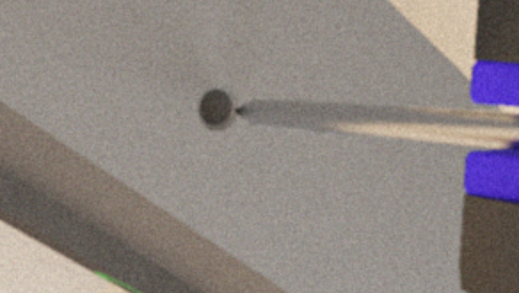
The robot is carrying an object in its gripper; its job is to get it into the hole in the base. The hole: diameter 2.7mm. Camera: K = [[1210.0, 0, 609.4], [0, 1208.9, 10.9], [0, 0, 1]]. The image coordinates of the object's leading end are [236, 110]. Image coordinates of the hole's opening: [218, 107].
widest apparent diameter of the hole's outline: 37 px
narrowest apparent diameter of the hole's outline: 32 px
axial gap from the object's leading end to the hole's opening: 0.0013 m
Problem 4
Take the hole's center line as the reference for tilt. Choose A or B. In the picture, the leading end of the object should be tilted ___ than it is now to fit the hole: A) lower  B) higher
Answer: B
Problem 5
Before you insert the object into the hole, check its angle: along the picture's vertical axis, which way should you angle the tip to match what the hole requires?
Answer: Up
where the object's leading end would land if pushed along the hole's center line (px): [226, 109]
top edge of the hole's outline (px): [222, 89]
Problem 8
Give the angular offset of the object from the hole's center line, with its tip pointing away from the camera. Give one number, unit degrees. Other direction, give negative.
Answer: 4
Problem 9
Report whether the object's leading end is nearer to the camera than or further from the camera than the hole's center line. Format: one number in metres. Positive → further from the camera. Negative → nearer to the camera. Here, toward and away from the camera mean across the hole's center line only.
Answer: 0.0006
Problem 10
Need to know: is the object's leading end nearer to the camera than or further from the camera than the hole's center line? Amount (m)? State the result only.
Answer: 0.0006 m further
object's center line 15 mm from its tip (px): [358, 119]
